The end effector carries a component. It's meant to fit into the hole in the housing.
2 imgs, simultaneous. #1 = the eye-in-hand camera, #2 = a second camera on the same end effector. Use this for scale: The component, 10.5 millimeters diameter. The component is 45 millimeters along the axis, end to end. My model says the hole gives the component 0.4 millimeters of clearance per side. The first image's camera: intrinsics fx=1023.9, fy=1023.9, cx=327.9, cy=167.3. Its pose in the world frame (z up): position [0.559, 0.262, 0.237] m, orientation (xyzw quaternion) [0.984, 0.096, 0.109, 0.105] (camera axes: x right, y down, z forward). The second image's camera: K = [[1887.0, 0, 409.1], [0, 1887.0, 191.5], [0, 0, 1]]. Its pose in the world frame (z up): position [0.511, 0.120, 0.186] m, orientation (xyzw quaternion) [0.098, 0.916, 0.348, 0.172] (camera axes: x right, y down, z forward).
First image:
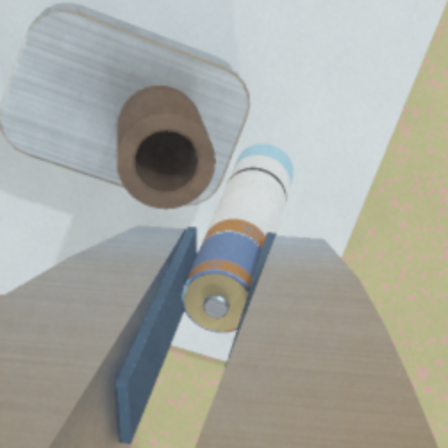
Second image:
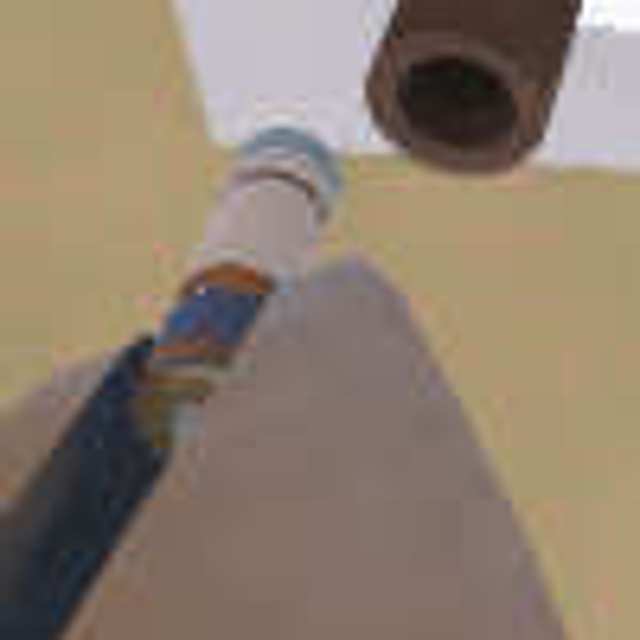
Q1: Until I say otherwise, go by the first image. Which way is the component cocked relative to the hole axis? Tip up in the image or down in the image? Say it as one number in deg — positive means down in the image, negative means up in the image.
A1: -11.7
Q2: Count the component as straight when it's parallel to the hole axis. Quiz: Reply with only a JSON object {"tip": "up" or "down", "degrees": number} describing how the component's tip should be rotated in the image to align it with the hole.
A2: {"tip": "down", "degrees": 11.7}
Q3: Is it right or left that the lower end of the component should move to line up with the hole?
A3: Left
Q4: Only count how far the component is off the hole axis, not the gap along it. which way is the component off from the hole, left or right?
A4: right
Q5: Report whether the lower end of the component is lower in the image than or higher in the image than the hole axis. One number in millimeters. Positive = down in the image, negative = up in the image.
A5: 1
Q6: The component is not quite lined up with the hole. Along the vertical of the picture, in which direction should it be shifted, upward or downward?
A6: Upward
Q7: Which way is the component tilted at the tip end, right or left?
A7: Right
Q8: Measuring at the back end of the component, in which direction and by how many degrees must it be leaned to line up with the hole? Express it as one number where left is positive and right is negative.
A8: -16.4°
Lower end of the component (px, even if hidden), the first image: (264, 169)
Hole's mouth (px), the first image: (166, 162)
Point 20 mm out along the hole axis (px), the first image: (171, 189)
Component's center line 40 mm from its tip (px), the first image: (222, 288)
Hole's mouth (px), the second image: (454, 106)
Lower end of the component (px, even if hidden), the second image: (287, 175)
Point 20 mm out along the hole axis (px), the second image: (401, 254)
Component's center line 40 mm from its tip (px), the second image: (208, 391)
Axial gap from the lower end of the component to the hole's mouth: 5 mm
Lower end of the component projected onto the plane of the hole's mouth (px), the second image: (302, 141)
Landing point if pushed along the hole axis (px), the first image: (261, 163)
